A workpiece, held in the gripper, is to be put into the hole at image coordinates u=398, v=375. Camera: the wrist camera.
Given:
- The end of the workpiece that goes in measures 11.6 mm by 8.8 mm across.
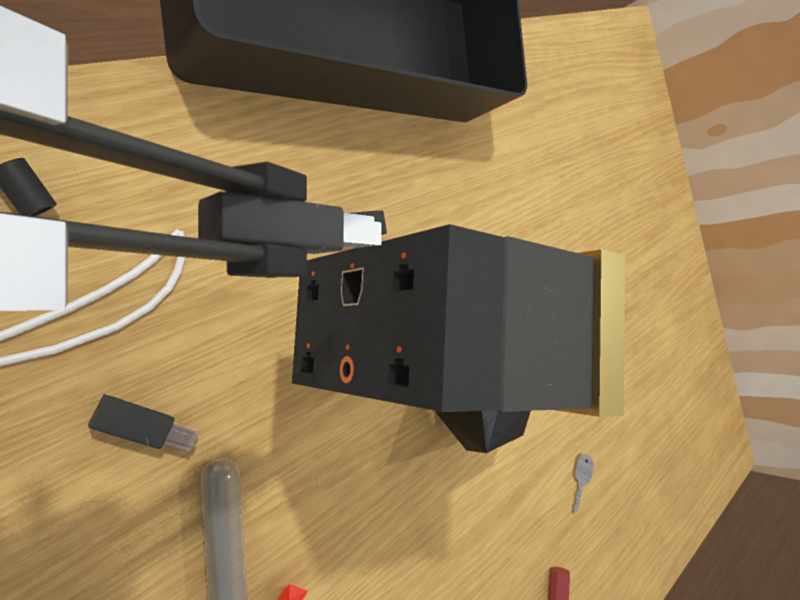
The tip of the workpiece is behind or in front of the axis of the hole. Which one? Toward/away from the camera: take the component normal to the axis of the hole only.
In front

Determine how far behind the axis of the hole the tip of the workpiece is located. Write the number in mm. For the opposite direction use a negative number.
-2

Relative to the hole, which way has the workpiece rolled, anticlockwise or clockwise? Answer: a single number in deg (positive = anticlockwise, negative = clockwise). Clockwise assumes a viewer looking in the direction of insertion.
-2.6

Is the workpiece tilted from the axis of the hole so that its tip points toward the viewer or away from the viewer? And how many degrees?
5.1° away
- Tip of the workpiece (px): [369, 235]
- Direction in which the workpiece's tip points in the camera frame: [0.76, 0.00, 0.65]
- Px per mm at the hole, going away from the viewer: 1.8
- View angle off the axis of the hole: 54.3°
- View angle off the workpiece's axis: 53.2°
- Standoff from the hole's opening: 18 mm
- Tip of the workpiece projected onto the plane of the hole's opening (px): [415, 244]
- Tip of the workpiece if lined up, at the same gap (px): [351, 374]
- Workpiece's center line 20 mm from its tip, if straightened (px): [311, 223]
